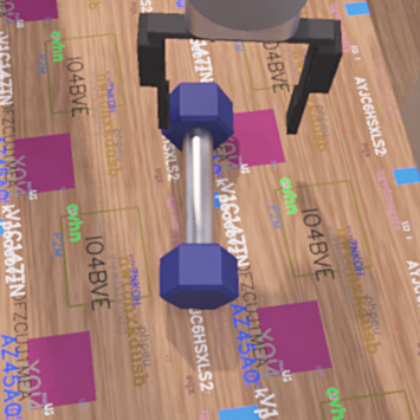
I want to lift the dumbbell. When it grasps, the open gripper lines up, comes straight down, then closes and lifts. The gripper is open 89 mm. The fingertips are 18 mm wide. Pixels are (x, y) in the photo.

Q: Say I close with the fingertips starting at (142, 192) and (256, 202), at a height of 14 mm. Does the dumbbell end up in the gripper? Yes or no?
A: Yes
